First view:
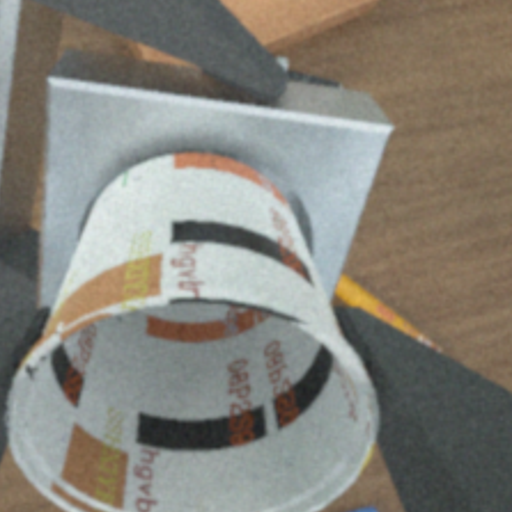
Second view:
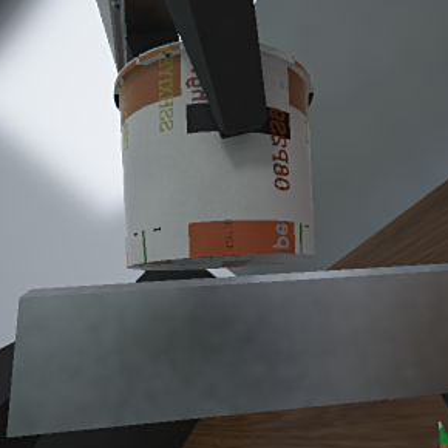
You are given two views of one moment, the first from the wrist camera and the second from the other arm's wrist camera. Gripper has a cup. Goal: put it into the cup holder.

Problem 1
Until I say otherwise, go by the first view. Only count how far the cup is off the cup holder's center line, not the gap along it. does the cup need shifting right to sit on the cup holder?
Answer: yes
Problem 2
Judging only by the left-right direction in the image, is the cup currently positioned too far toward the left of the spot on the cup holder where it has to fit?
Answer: Yes
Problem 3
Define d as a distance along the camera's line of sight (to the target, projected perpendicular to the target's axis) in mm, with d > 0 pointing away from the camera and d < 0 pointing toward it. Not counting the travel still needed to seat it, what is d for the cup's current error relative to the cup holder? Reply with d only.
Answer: -5.6
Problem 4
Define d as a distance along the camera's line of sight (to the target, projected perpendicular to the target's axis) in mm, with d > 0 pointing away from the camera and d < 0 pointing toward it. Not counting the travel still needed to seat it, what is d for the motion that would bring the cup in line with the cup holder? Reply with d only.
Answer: 5.6
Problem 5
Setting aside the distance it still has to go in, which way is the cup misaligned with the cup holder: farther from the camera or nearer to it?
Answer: Nearer
